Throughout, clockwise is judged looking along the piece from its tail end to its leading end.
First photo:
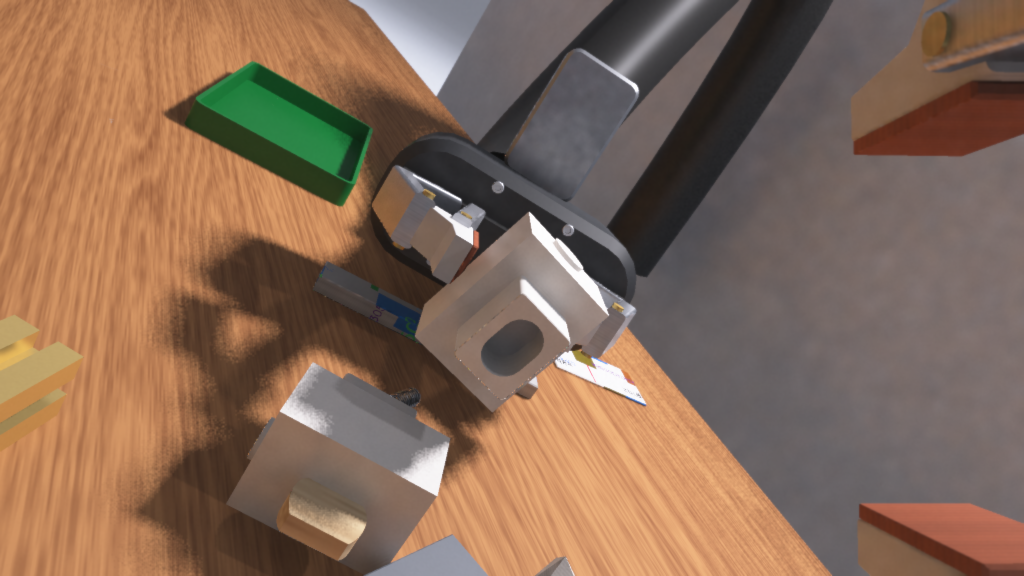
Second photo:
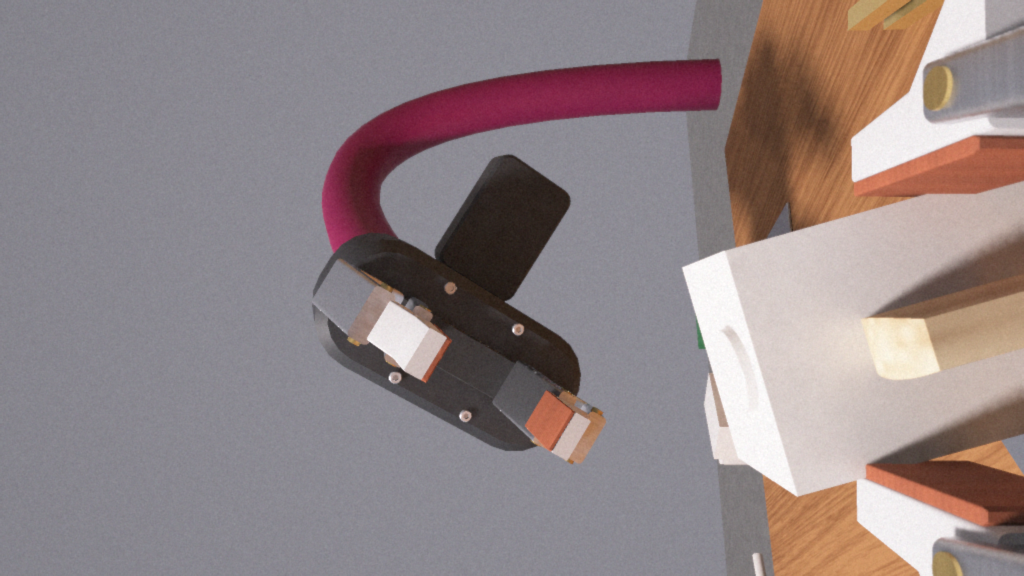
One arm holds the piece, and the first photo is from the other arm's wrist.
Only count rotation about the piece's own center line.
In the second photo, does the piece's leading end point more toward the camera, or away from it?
Away
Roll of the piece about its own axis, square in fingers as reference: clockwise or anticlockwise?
Anticlockwise
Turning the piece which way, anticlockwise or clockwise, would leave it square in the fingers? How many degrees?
16° clockwise
